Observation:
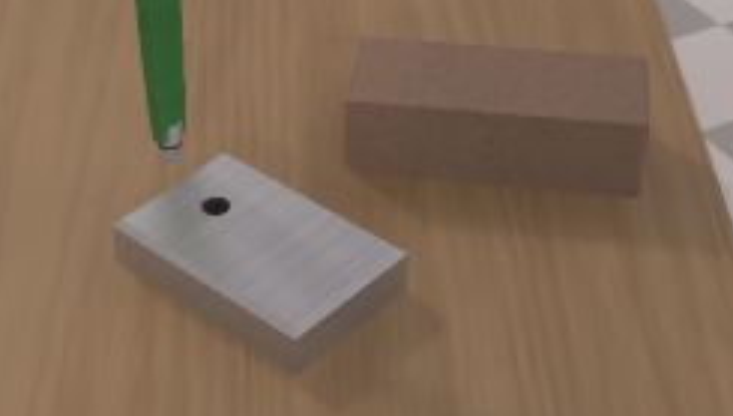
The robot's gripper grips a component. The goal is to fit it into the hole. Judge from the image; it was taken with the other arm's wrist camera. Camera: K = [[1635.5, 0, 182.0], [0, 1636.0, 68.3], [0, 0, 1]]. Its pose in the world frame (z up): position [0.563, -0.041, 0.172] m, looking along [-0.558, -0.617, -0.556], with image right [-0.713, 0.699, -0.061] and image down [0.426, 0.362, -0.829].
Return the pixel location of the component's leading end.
(170, 157)

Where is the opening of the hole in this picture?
(215, 206)

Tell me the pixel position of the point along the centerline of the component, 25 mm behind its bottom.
(160, 30)

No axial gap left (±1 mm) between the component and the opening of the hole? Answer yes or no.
Yes

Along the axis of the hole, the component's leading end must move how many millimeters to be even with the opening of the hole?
1 mm

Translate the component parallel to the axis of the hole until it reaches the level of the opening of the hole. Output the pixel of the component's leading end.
(171, 159)

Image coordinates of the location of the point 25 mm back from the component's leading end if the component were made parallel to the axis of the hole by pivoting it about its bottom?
(160, 30)

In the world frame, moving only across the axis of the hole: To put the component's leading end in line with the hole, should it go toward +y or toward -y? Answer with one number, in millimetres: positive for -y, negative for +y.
-14

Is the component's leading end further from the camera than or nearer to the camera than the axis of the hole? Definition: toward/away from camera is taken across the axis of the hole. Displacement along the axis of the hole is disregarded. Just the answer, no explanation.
Further

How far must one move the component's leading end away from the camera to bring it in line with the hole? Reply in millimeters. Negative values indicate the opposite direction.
-13

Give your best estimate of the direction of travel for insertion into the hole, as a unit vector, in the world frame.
[0.00, 0.00, -1.00]

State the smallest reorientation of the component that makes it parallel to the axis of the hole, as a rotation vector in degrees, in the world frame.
[0, 0, 0]
